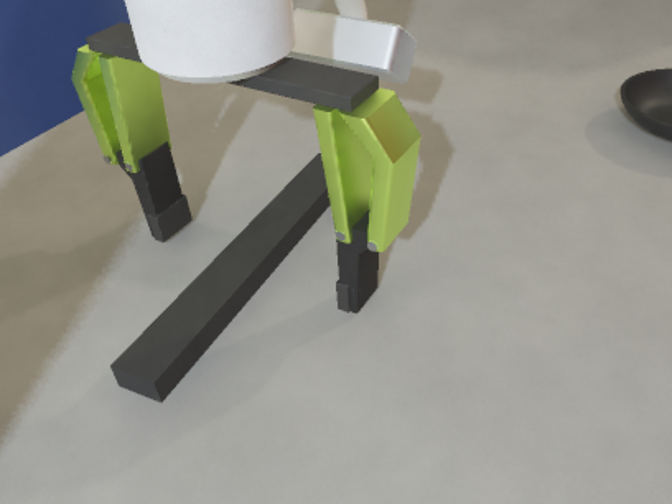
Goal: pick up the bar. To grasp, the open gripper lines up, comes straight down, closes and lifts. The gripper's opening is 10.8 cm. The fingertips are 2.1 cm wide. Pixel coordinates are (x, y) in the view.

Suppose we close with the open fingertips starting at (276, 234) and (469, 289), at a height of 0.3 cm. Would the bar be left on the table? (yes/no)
yes
